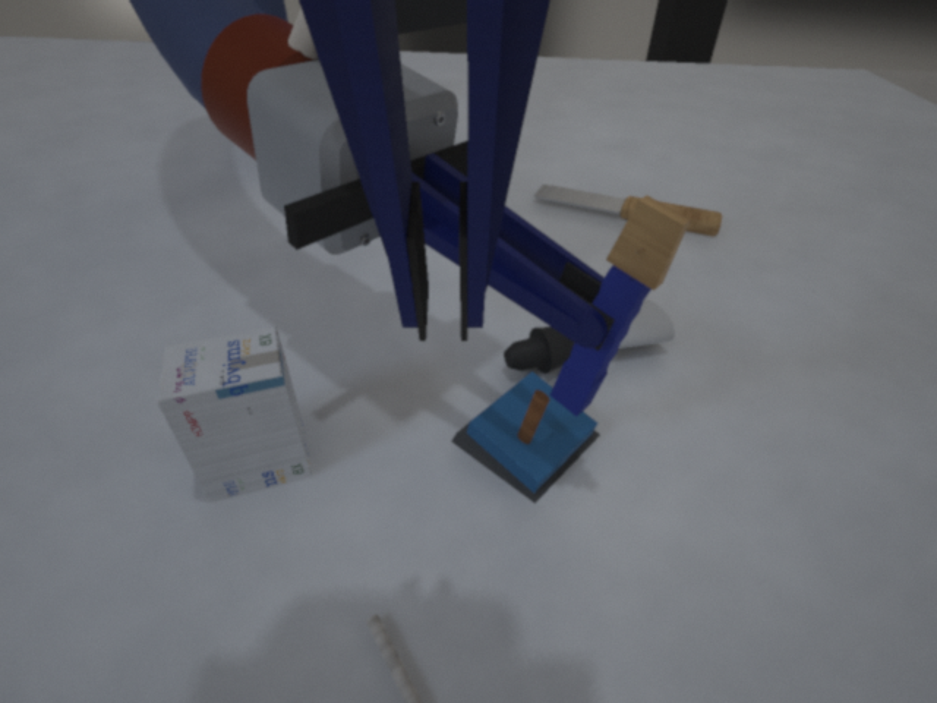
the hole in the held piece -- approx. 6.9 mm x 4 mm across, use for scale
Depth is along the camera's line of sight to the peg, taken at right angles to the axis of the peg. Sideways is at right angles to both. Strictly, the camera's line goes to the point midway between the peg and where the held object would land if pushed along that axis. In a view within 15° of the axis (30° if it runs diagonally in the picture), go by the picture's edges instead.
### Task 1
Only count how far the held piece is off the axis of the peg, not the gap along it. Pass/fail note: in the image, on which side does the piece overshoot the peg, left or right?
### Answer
Right
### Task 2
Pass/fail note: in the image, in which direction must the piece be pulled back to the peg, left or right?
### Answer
Left
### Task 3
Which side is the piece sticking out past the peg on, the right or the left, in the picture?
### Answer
right
